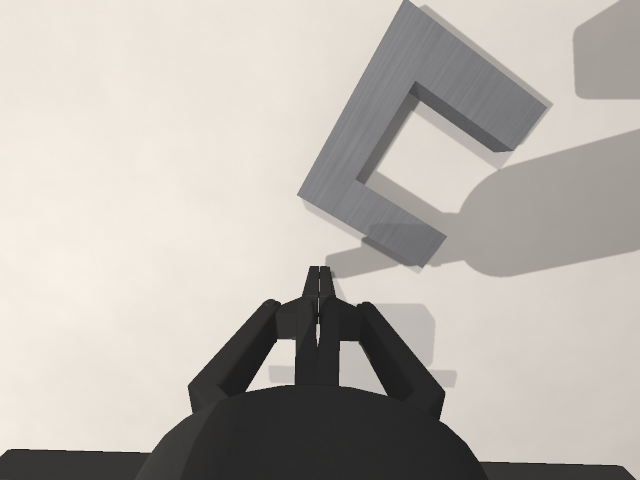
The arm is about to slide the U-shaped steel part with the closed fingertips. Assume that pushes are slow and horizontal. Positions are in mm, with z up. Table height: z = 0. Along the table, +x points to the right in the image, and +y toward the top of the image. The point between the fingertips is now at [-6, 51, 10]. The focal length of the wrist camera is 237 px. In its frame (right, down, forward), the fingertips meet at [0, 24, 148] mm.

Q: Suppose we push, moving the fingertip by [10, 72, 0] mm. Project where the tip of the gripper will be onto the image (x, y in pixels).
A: [338, 154]

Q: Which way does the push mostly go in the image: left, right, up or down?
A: up

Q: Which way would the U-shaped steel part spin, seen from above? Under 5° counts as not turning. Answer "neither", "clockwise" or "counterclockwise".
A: clockwise

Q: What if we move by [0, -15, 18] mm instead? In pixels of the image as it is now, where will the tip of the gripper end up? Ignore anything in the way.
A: [319, 316]
